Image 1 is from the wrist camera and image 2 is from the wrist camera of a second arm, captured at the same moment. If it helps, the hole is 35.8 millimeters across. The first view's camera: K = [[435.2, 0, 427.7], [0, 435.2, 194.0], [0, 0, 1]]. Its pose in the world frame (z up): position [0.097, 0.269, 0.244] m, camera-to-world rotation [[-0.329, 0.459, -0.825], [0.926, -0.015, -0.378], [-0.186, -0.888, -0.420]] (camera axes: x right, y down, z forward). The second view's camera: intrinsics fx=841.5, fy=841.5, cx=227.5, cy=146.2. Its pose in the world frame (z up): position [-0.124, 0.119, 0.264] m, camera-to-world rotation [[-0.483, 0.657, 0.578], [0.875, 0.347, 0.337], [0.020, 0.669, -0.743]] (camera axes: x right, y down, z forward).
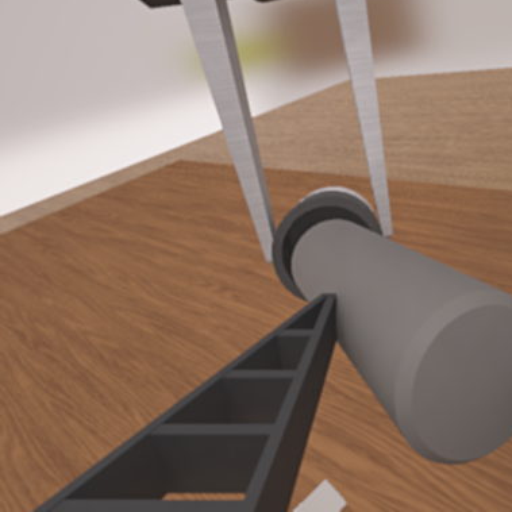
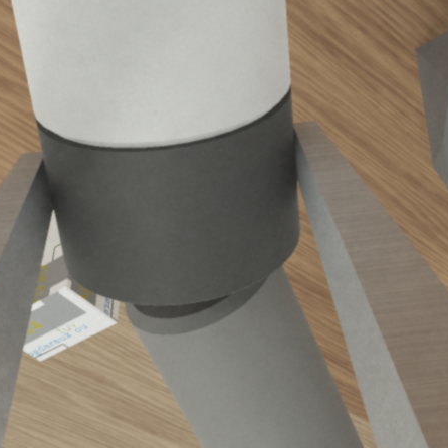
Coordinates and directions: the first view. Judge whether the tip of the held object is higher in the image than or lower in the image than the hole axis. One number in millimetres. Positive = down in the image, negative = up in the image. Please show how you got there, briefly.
Tip at x=333, y=260, hole at x=329, y=251
Gap along the axis ≈ 8.0 mm
Pushed straight in, it lands at x=334, y=255
Its miss has a component of 4.1 px down in the image
Scale that way ≈ 2.54 px/mm
Offset = 4.1 / 2.54 = 1.6 mm
Answer: 1.6
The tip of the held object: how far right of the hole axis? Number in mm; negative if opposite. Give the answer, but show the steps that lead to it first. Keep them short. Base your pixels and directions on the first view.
Tip at x=333, y=260, hole at x=329, y=251
Gap along the axis ≈ 8.0 mm
Pushed straight in, it lands at x=334, y=255
Its miss has a component of 4.7 px right
Scale that way ≈ 2.64 px/mm
Offset = 4.7 / 2.64 = 1.8 mm
Answer: 1.8
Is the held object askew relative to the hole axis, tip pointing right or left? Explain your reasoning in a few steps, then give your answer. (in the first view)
Tip at x=333, y=260
50 mm back along its center line: x=382, y=299
If it were straight, that would be at x=326, y=305
The difference has a component of 55.4 px right
At about 3.85 px/mm, that's 55.4 / 3.85 = 14.4 mm
Its rear end leans asin(14.4 / 50) = 17° that way, so its tip points left
Answer: Left
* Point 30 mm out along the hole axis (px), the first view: x=325, y=271
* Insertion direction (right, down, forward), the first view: [-0.18, -0.08, 0.98]
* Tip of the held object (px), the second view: x=194, y=268
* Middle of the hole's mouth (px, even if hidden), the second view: x=182, y=237
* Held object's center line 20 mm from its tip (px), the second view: x=232, y=342
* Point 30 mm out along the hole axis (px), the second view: x=199, y=367
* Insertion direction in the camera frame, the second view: [-0.09, -0.91, -0.41]
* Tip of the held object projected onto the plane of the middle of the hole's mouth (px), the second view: x=190, y=231
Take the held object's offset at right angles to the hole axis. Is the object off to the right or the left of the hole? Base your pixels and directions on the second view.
It's off to the right.
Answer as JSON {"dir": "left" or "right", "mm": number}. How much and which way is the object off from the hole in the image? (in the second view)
{"dir": "right", "mm": 1.5}
